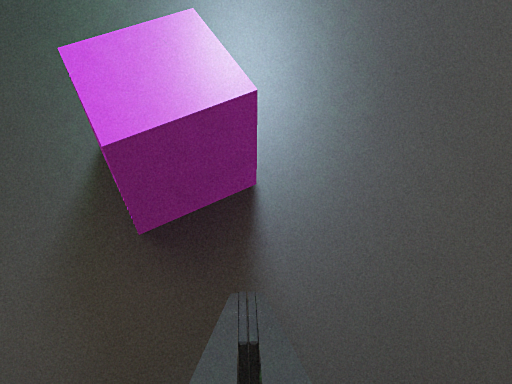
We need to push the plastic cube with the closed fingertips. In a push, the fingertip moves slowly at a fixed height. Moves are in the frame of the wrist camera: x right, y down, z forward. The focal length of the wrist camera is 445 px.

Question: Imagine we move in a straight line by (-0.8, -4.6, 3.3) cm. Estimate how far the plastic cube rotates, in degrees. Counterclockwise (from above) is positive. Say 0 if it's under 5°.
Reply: 18

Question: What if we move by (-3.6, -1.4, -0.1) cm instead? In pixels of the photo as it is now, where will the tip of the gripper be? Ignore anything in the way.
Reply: (123, 263)

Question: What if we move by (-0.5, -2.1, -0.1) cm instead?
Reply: (228, 236)

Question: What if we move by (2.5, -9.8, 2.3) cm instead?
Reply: (320, 5)

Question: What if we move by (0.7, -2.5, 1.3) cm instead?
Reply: (271, 220)

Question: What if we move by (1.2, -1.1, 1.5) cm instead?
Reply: (286, 265)

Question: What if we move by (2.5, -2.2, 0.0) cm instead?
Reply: (333, 235)
